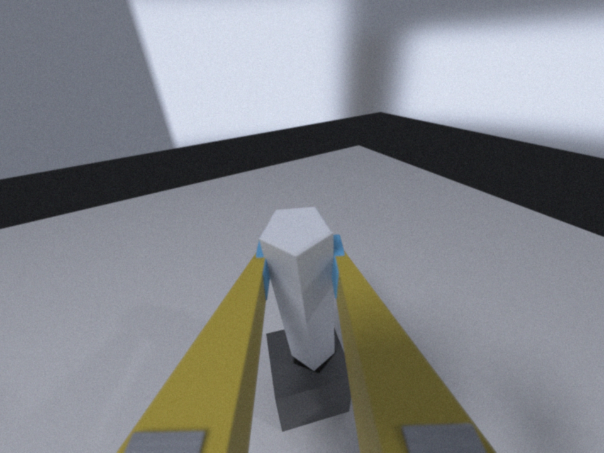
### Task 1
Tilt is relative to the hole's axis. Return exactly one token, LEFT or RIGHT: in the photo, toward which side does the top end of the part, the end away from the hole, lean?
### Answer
LEFT
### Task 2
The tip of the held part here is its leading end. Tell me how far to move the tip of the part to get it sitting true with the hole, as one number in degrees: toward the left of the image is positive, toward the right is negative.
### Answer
3°
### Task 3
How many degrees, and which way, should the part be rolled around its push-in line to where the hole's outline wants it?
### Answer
13° counterclockwise.
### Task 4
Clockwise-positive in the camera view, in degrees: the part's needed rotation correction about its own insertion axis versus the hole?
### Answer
-13°
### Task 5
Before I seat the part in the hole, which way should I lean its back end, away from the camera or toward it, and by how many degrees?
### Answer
Away from the camera, by 8 degrees.
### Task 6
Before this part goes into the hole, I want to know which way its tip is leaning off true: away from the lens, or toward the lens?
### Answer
Away from the lens
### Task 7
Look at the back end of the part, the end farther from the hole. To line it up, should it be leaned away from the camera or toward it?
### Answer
Away
